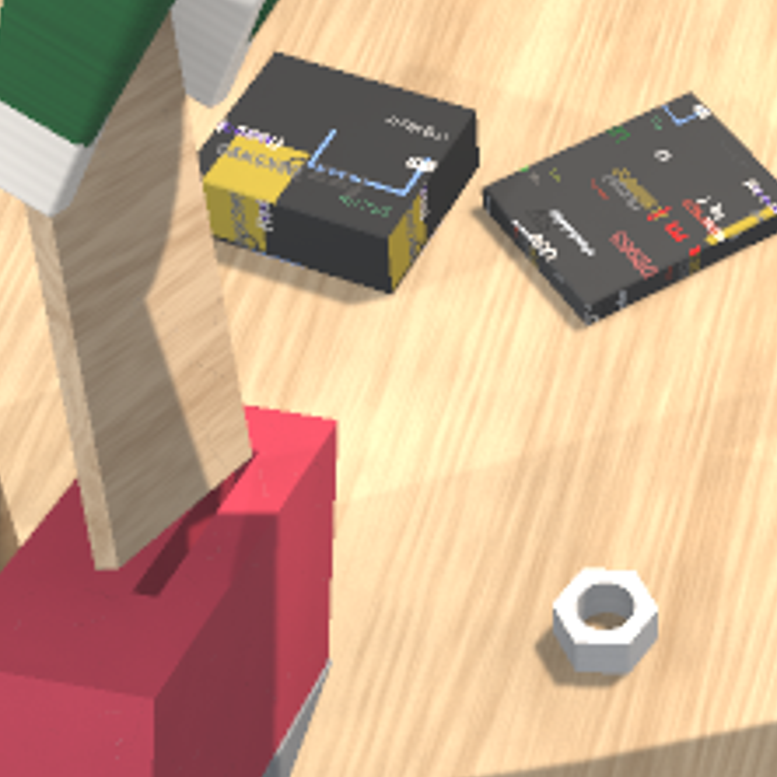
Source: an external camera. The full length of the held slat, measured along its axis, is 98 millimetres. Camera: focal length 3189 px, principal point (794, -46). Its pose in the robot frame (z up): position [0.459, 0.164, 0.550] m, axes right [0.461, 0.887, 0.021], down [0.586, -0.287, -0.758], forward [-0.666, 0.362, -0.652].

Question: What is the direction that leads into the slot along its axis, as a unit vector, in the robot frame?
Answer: [0.28, -0.22, -0.93]

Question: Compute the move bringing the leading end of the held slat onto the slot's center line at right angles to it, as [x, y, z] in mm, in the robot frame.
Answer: [-3.7, 5.2, -2.4]

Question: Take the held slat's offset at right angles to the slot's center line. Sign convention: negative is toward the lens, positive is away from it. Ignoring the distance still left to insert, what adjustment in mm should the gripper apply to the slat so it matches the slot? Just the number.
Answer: 5.6

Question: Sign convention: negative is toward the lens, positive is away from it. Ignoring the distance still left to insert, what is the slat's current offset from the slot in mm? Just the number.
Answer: -5.6

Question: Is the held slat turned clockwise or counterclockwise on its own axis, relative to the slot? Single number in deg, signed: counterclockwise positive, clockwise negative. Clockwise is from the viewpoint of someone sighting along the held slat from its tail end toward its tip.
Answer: -5

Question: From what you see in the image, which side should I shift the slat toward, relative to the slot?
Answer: The right

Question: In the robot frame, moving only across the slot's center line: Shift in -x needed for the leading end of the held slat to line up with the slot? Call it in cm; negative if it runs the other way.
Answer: +0.37

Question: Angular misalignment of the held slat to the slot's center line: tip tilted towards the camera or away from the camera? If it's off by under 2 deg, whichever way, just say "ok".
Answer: towards

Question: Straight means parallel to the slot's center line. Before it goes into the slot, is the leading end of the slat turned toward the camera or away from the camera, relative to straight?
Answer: toward

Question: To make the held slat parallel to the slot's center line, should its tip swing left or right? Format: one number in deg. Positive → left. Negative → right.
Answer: +11

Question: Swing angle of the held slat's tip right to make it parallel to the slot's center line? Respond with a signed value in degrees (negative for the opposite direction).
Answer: -11

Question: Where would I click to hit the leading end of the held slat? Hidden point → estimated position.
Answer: (177, 510)

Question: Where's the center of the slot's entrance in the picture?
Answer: (198, 518)

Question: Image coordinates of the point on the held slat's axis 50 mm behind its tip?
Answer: (129, 256)

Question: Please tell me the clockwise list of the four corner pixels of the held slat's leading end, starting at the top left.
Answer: (95, 570), (231, 457), (252, 456), (118, 569)

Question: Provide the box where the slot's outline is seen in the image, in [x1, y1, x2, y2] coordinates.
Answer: [131, 446, 259, 597]

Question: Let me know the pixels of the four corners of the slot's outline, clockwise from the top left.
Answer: (235, 446), (259, 450), (157, 597), (131, 592)

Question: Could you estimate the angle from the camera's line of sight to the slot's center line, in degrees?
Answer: 60 deg

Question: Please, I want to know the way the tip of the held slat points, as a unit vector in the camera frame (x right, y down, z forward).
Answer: [0.14, 0.97, 0.18]

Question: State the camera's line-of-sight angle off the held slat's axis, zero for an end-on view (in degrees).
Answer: 72 deg

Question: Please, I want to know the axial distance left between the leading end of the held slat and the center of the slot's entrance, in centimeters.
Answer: 0.50 cm

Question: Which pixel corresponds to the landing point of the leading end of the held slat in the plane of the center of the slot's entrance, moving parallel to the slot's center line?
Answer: (177, 534)

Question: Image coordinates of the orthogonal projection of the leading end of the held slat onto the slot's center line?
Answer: (198, 495)

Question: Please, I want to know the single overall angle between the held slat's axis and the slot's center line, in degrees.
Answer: 16 deg
